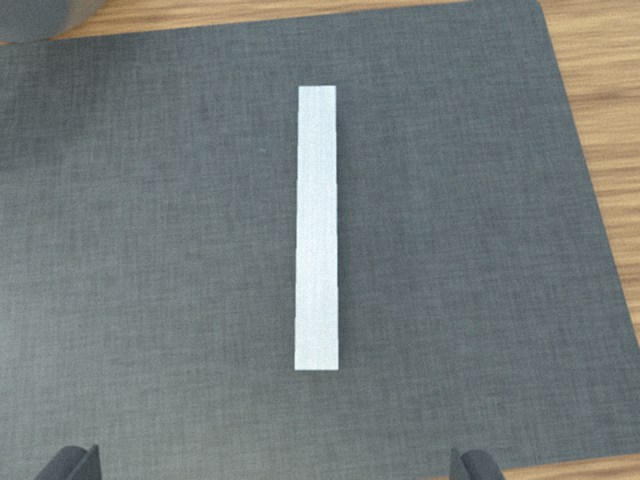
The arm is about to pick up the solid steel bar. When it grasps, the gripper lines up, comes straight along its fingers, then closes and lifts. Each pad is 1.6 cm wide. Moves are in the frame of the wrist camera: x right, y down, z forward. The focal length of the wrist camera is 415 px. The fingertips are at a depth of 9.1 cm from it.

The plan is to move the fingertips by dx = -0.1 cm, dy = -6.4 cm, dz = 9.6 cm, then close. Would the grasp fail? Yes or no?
No
